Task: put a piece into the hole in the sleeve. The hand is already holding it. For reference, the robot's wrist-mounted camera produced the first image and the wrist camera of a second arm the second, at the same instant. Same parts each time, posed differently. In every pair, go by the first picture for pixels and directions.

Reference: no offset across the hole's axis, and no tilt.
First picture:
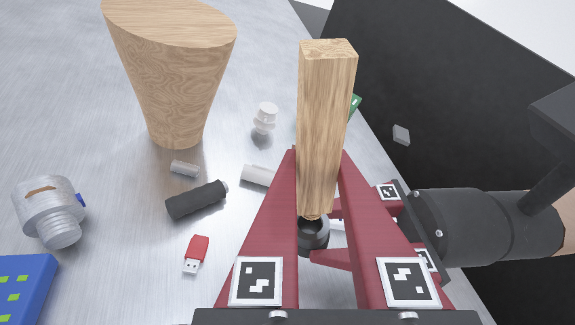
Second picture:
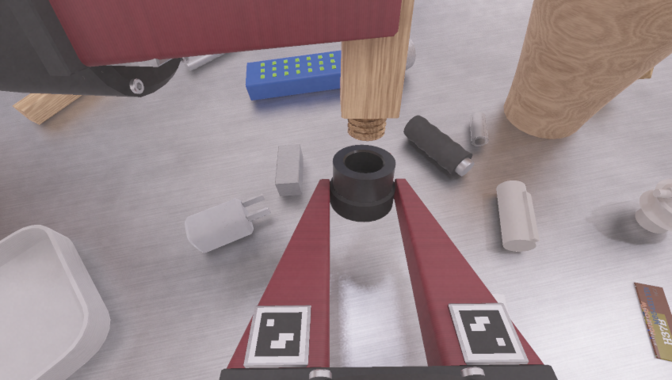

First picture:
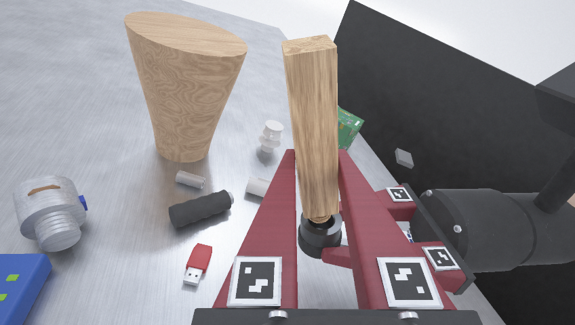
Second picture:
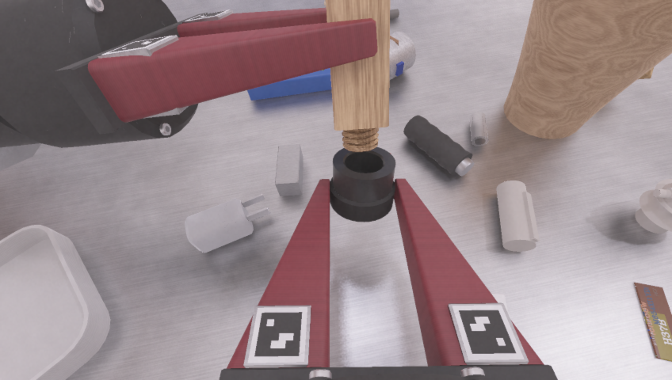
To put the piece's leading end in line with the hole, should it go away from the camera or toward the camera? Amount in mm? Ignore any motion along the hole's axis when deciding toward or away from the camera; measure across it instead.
Away, 2.3 mm
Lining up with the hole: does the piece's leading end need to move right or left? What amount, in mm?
Right, 1.7 mm
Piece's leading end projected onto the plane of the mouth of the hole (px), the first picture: (318, 220)
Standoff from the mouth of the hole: 6.8 mm

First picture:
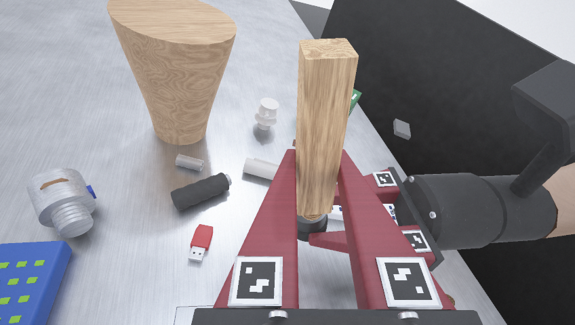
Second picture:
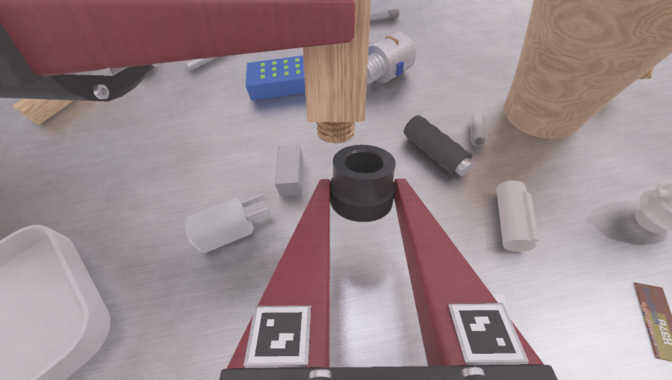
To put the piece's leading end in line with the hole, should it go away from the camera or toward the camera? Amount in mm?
Away, 12.4 mm
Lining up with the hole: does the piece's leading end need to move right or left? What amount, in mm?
Left, 2.1 mm
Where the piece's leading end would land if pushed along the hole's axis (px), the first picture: (310, 221)
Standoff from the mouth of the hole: 13.2 mm

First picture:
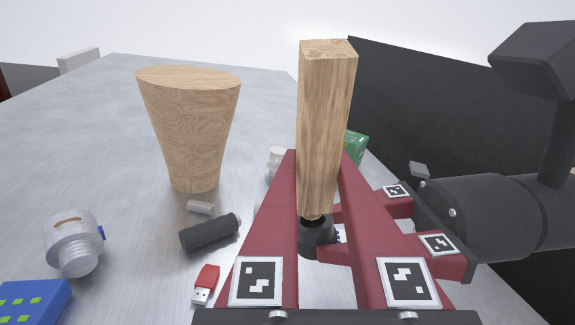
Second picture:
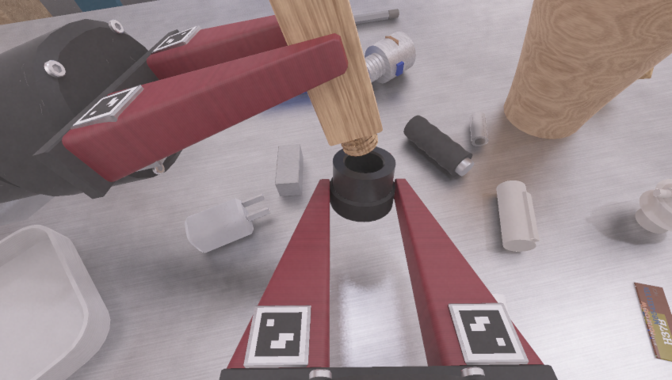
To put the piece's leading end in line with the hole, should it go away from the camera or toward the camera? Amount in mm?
Away, 1.9 mm
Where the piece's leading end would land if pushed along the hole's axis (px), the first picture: (312, 220)
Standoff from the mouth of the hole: 8.3 mm
